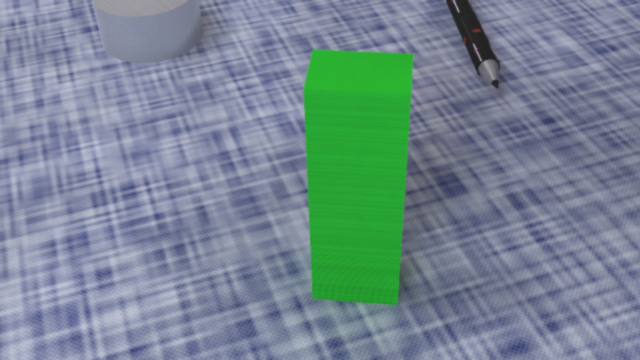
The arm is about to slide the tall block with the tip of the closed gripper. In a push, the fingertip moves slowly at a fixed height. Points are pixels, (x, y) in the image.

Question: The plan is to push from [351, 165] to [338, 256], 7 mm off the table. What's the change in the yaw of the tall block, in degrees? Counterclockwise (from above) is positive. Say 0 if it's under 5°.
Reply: 25
